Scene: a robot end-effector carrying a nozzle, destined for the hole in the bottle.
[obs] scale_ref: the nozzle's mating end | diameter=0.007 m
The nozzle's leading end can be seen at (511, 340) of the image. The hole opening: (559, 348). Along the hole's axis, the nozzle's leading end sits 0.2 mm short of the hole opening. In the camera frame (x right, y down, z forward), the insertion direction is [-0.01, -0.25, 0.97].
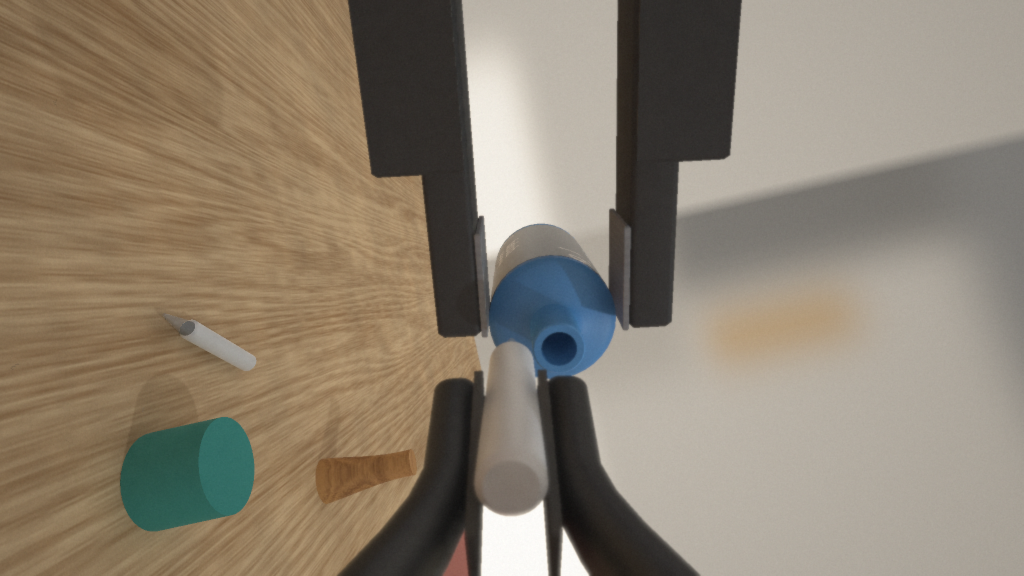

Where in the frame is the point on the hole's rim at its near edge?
(557, 332)

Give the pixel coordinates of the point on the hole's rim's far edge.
(560, 365)

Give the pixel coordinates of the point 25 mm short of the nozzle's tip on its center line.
(511, 376)

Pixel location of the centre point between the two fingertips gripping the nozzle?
(510, 394)

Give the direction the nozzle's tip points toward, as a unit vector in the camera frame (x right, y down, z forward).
[-0.01, -0.19, 0.98]

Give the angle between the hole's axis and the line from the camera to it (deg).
21

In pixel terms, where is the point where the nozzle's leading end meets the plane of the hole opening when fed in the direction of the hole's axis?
(511, 340)

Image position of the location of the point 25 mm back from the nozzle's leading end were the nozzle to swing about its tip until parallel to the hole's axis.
(511, 384)

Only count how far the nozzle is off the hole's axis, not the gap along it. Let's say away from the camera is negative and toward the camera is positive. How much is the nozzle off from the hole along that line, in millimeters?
+3.5 mm

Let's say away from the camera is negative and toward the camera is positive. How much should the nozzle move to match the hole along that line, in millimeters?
-3.5 mm

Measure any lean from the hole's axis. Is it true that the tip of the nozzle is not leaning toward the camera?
Yes

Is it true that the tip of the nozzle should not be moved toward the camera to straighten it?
No
